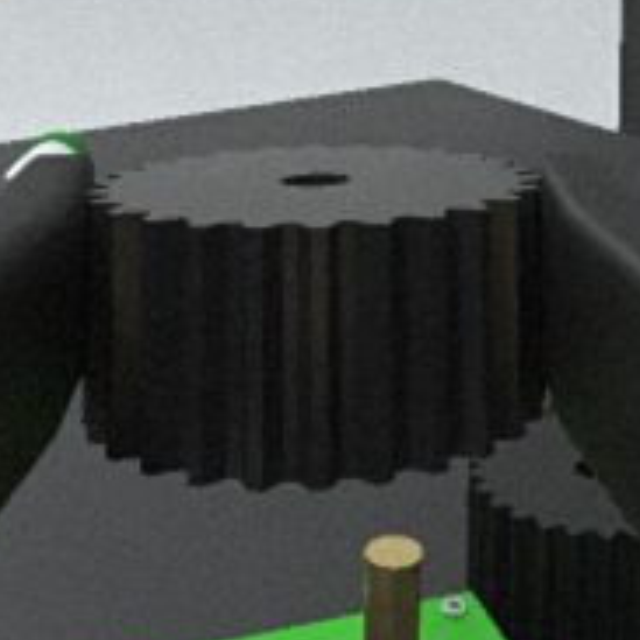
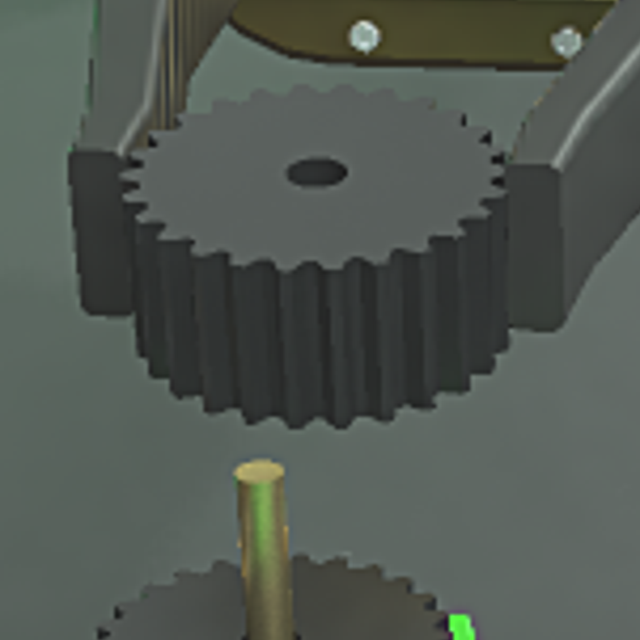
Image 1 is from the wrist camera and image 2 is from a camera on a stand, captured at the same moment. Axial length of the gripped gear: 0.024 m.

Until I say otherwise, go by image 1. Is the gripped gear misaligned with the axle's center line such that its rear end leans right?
No
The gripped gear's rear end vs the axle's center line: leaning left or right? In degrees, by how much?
2° left
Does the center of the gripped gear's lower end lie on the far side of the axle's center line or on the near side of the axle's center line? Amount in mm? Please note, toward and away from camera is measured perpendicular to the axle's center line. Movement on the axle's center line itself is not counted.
5 mm to the near side
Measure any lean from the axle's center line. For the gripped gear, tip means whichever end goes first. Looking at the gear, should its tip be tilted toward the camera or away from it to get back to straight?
away
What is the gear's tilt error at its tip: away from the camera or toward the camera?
The tip is off by 6° toward the camera.
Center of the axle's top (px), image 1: [393, 551]
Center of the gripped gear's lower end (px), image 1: [316, 401]
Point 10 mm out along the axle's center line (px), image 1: [395, 463]
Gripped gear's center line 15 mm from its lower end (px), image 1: [316, 260]
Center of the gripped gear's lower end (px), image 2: [325, 328]
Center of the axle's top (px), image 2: [259, 472]
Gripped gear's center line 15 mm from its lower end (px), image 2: [319, 231]
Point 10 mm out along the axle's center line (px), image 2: [254, 406]
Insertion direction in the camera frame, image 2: [0.00, 0.88, 0.47]
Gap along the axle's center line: 20 mm
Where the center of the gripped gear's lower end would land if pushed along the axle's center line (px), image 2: [332, 457]
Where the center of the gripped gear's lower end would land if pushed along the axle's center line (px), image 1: [313, 578]
